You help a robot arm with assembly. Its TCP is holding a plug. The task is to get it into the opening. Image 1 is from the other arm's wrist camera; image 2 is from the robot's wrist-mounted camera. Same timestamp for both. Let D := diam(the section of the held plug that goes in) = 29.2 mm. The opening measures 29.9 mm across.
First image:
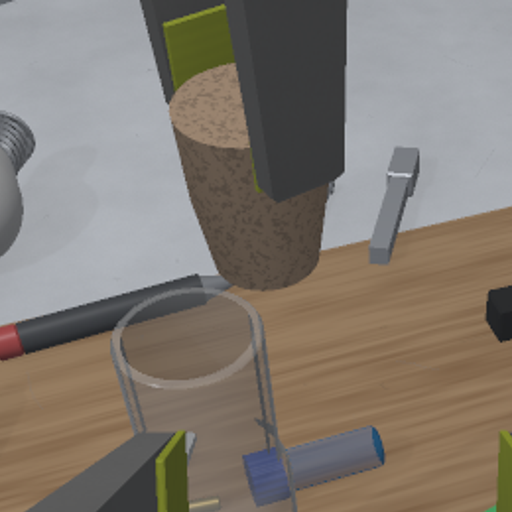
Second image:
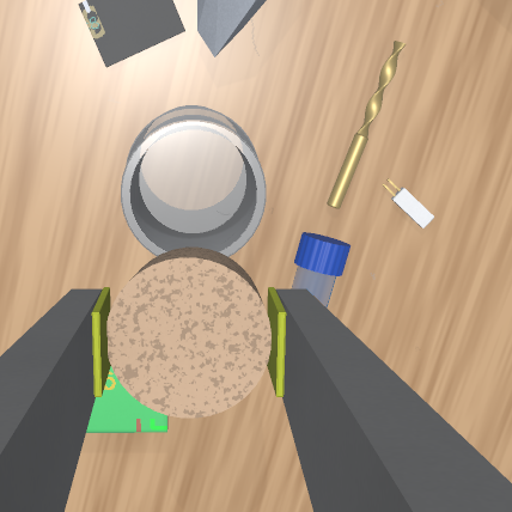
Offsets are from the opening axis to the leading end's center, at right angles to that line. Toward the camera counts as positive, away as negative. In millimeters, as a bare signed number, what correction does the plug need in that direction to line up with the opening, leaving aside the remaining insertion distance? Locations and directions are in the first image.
9

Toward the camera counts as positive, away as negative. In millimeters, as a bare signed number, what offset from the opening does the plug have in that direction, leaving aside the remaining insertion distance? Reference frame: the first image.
-9

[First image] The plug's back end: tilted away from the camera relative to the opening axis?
no
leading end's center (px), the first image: x=267, y=256
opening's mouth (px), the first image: x=186, y=334
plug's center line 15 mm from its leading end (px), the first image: x=260, y=199
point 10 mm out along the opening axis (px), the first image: x=179, y=298
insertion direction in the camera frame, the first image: [0.04, 0.67, 0.75]
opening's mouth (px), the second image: x=193, y=194
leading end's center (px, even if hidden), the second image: x=195, y=298
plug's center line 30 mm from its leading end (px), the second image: x=189, y=330
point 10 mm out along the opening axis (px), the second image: x=193, y=199
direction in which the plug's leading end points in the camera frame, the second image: [0.05, -0.24, 0.97]
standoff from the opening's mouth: 11 mm
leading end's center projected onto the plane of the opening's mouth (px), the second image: x=195, y=287
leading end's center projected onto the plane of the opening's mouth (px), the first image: x=272, y=296
